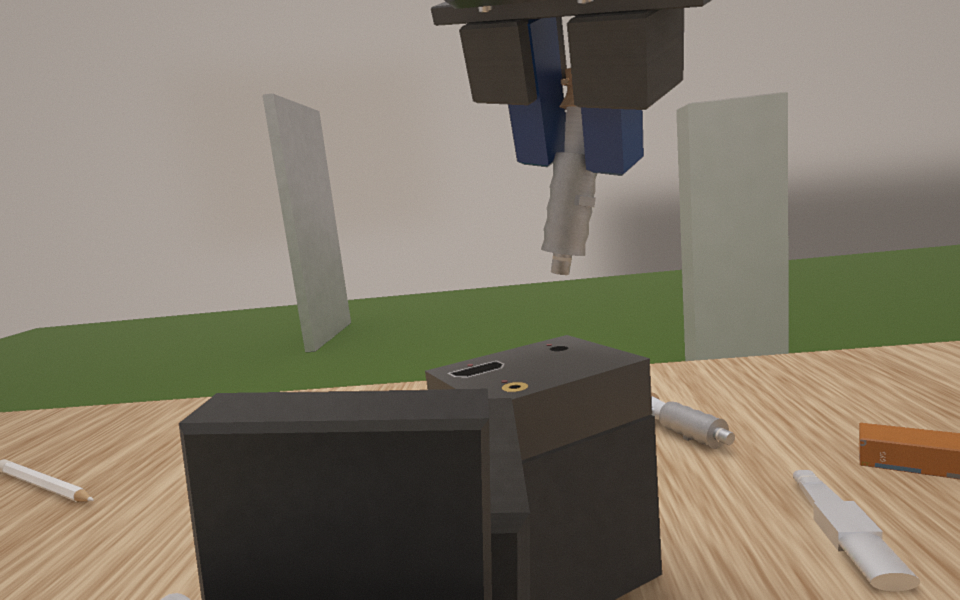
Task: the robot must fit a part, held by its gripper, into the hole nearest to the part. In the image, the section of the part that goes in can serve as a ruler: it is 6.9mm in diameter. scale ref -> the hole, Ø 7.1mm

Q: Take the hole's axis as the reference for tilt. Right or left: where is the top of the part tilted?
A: right
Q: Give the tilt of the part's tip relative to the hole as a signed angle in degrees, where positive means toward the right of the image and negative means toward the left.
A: -13°
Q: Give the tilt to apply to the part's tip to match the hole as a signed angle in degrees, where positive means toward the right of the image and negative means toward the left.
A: +13°
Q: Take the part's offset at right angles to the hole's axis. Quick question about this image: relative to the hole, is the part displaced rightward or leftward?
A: It's displaced rightward.
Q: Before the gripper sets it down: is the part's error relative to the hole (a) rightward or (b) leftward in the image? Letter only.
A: a
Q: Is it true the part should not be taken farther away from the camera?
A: No
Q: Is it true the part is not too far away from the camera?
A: Yes
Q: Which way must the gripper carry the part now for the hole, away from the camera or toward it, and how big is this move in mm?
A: Away from the camera, 2 mm.
